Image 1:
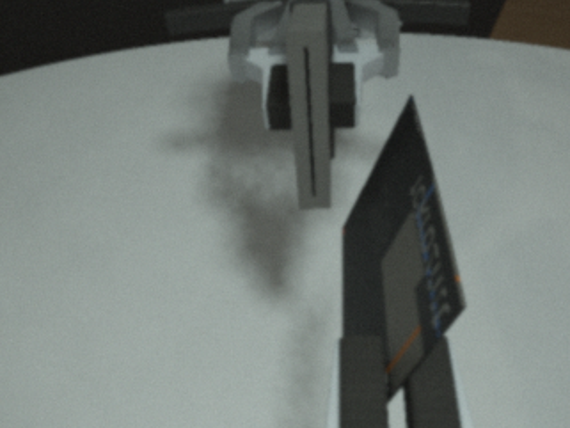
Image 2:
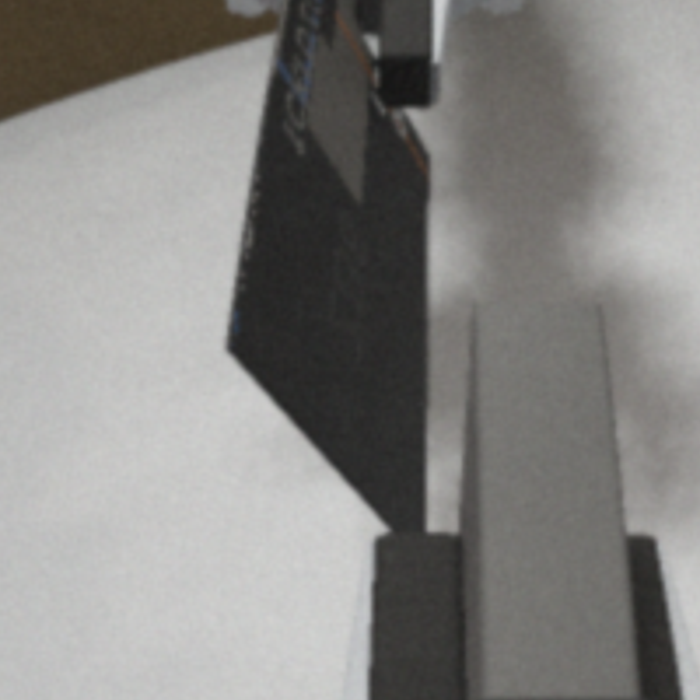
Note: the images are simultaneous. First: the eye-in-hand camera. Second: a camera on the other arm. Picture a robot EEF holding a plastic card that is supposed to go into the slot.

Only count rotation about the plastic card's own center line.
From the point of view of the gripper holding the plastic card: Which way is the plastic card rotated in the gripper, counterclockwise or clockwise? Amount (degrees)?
clockwise, 22°
